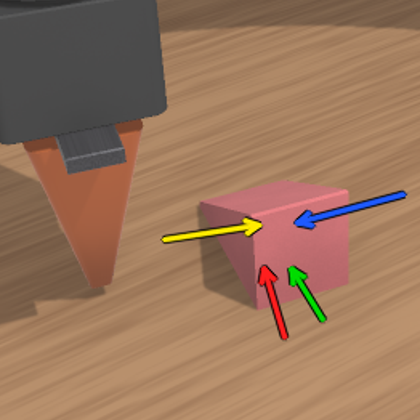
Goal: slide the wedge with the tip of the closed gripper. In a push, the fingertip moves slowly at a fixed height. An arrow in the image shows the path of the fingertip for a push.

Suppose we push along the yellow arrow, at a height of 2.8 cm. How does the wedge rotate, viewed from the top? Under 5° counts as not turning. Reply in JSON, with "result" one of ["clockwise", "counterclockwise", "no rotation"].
{"result": "counterclockwise"}

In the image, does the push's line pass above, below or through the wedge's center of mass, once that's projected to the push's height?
Below it

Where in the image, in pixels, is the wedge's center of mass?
(279, 229)
